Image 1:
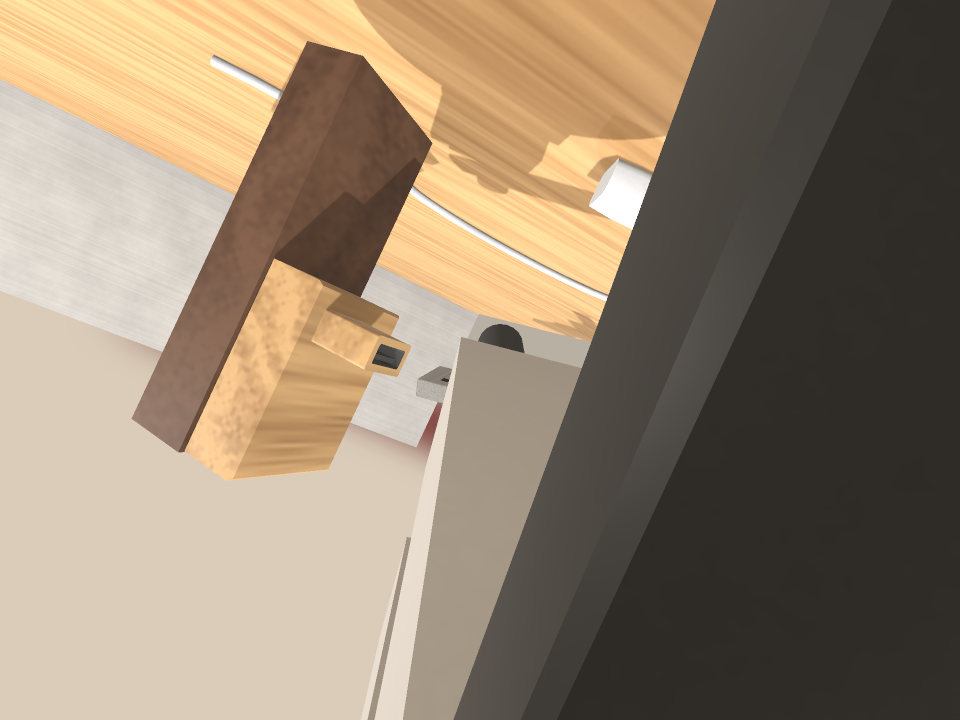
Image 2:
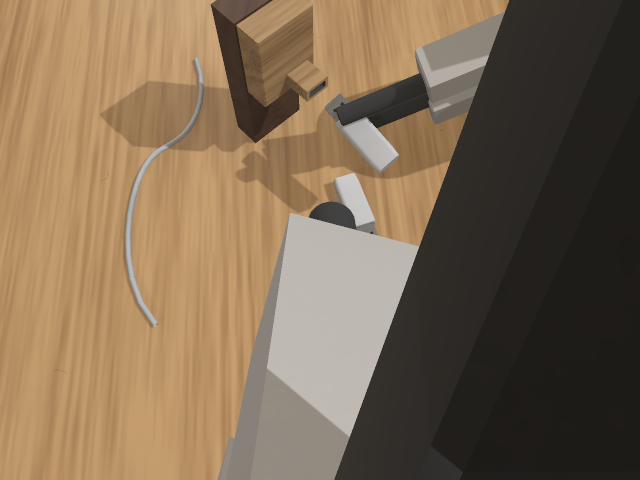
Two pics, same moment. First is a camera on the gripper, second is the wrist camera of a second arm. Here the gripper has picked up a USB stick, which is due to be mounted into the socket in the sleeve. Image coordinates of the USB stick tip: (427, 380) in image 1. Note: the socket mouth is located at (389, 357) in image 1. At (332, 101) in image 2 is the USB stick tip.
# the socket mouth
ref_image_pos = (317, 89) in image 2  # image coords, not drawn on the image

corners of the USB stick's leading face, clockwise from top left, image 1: (417, 378), (439, 365), (437, 382), (415, 396)
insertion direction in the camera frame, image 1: [-0.85, -0.40, 0.34]
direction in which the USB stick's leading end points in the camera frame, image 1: [-0.93, -0.22, 0.29]
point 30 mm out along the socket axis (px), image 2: (354, 120)
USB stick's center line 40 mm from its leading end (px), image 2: (378, 153)
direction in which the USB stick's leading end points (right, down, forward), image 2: [-0.64, -0.76, 0.12]
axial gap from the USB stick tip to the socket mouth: 12.4 mm
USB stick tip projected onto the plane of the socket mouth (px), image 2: (317, 88)
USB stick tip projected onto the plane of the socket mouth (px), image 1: (387, 359)
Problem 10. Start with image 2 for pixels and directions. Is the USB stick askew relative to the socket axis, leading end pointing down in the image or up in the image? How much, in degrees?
up, 8°
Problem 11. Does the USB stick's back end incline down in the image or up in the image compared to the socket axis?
down
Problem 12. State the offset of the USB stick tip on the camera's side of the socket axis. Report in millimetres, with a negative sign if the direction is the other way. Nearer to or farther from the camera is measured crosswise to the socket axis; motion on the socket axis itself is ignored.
0.5
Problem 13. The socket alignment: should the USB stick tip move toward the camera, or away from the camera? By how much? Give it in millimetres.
away, 0.5 mm
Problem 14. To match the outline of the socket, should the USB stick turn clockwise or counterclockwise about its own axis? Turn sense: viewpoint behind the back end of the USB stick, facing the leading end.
clockwise
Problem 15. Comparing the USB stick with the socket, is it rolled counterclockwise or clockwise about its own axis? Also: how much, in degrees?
counterclockwise, 21°
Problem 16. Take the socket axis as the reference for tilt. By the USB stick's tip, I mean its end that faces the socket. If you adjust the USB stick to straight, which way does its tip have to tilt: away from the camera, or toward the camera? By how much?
Away from the camera, 9 degrees
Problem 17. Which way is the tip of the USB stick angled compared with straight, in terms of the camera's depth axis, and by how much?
Toward the camera, 9°
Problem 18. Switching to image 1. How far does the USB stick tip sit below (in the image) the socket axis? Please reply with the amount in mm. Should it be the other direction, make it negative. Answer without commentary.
0.7
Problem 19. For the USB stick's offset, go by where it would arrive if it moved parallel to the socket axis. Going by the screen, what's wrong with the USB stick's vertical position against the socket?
It's low
